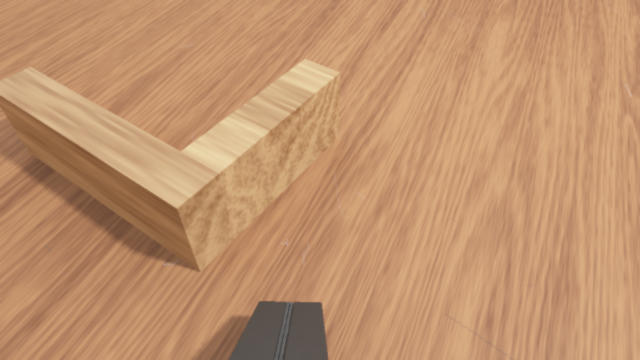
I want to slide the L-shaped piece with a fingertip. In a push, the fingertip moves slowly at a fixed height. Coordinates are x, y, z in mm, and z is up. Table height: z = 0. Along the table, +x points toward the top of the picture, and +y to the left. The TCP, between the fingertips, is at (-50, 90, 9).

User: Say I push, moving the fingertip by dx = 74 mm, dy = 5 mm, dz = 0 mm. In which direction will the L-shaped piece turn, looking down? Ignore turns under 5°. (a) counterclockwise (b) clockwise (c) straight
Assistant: a
